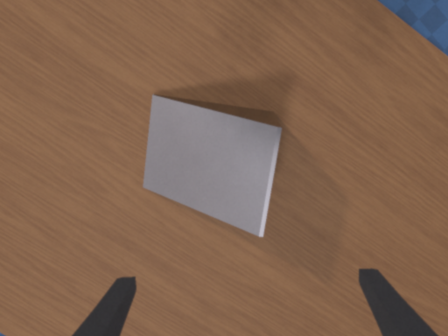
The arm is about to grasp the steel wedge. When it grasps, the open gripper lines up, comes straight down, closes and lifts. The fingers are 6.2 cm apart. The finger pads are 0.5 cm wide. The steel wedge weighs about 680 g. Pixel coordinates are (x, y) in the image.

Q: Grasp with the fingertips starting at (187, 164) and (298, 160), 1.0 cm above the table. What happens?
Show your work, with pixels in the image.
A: Way in: a finger hits the steel wedge at (185, 172).
Answer: A finger hits the steel wedge on the way in.
